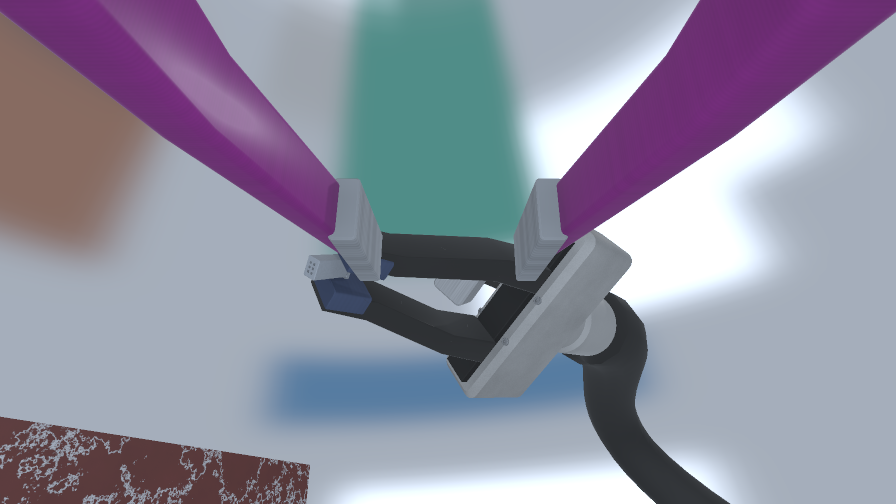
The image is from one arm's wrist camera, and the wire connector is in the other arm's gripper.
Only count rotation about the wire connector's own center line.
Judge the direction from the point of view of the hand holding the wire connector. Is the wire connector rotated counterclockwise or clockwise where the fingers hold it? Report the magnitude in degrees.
13.9° clockwise

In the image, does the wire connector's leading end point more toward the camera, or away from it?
toward

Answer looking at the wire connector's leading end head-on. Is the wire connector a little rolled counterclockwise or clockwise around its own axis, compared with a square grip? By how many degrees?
13.9° counterclockwise
